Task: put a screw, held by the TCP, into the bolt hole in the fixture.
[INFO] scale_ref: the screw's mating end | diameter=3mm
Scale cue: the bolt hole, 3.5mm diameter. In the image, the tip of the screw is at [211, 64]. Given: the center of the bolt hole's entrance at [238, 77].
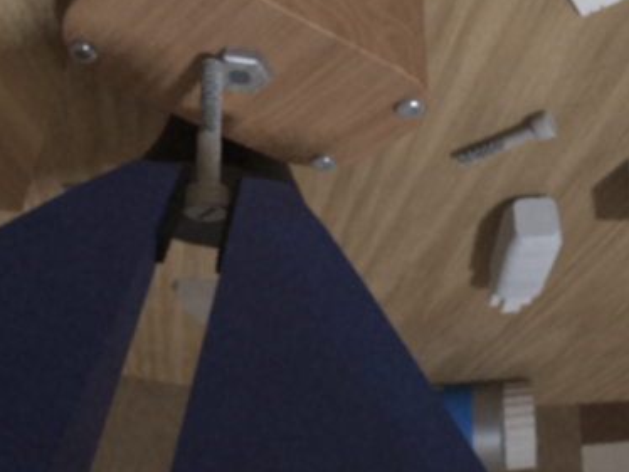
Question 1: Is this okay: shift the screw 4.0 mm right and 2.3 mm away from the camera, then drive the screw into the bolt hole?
Not yet. Swing the screw's tail end 6.3° left and 2.1° toward the camera, pivoting on its tip. Then make that move, and push it straight in.
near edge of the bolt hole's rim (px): [240, 70]
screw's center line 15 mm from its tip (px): [208, 160]

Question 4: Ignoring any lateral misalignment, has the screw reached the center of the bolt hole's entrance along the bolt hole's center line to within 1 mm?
yes
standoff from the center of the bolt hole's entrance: 0.3 mm
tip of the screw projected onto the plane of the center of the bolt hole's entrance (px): [212, 63]
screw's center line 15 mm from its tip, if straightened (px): [195, 156]
